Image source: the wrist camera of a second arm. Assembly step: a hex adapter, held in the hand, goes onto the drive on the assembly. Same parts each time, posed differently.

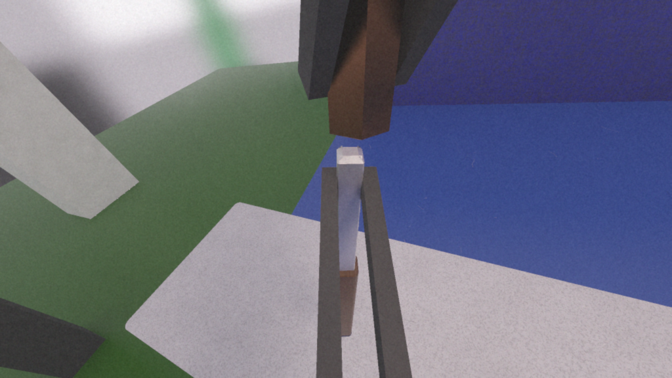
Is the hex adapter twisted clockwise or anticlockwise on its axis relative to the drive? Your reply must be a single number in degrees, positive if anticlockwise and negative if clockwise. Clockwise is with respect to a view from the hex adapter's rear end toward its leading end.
2

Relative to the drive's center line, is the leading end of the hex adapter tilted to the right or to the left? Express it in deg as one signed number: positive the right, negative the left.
2

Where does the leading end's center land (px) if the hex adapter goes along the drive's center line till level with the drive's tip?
[355, 151]

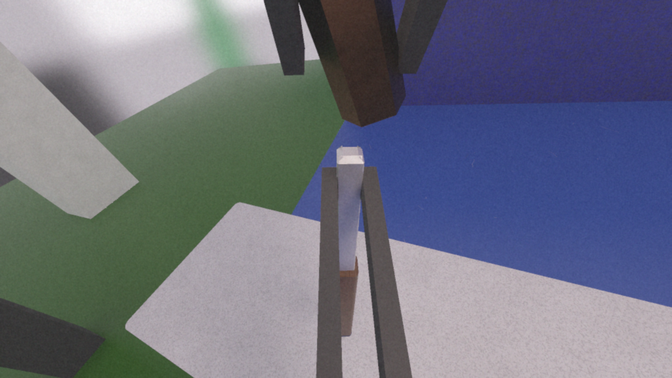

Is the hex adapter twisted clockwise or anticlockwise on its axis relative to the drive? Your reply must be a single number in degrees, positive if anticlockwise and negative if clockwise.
-28

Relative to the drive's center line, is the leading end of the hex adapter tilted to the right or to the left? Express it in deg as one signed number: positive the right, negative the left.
19

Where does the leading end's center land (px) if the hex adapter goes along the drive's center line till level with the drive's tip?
[369, 145]

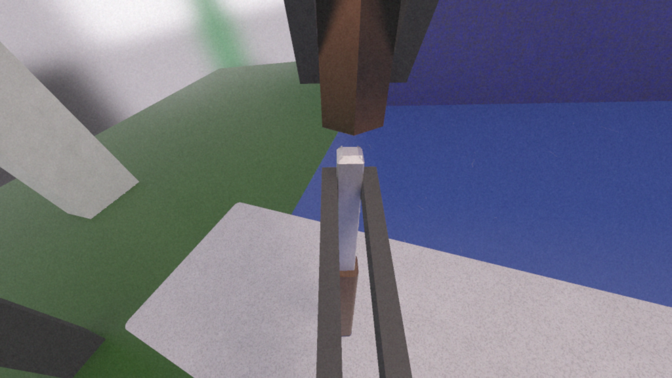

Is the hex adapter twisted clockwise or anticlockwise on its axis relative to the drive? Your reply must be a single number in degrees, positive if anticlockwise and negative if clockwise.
0

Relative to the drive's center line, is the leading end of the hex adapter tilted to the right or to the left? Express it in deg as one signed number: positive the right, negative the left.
0

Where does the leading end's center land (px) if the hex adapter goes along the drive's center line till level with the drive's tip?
[350, 151]

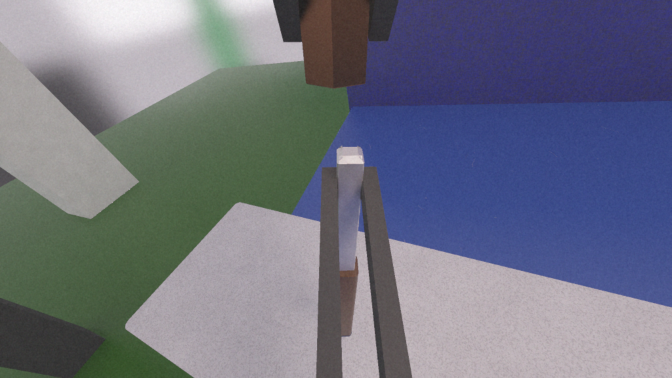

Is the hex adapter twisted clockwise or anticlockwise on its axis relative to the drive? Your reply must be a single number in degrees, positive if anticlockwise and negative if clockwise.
-7

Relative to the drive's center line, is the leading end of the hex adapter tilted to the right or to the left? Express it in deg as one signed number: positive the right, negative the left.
1

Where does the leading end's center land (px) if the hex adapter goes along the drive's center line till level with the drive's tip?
[337, 136]

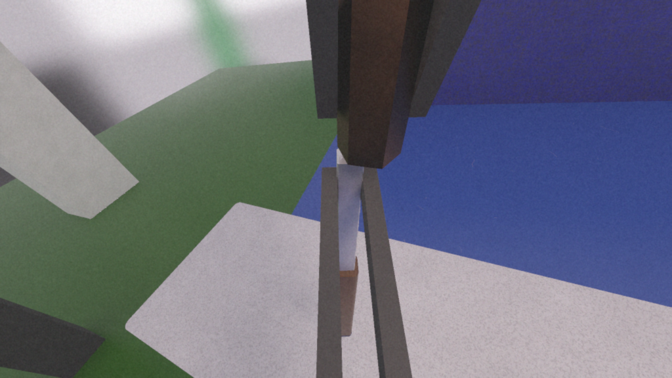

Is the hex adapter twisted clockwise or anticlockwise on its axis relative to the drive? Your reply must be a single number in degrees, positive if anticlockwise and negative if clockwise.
17

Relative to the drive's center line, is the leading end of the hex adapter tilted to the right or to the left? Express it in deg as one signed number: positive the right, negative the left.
0

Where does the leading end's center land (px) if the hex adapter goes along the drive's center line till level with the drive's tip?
[367, 156]

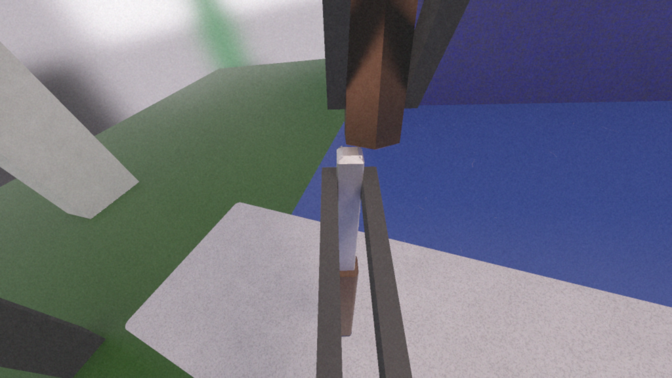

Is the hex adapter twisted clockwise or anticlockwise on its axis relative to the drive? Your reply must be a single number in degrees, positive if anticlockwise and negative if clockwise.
0

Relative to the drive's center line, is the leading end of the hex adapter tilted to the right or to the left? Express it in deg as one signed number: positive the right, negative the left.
2

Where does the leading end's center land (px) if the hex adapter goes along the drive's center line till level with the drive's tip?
[370, 144]

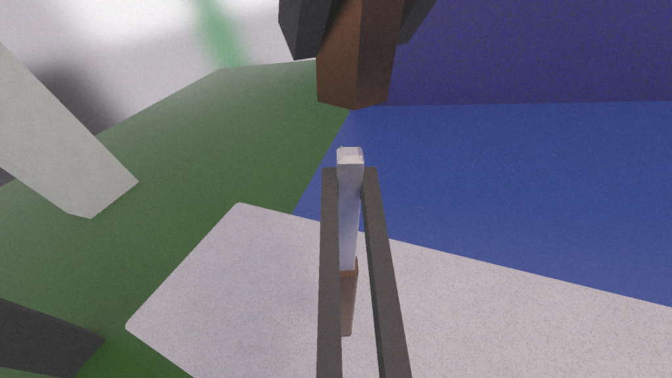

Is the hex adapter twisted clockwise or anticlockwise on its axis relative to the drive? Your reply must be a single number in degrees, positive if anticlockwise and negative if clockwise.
1

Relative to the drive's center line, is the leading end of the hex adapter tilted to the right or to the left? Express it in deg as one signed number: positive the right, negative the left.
-1

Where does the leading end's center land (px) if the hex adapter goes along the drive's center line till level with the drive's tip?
[348, 157]

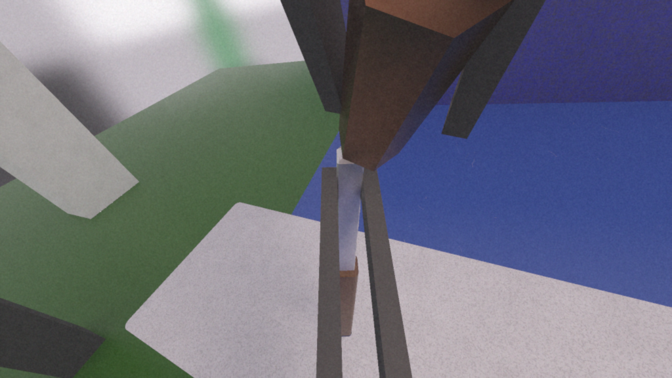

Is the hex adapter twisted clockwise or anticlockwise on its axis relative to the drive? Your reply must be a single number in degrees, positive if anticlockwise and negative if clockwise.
6

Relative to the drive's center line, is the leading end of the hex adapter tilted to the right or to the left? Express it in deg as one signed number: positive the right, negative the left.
-5

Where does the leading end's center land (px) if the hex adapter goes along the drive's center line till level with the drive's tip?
[366, 155]
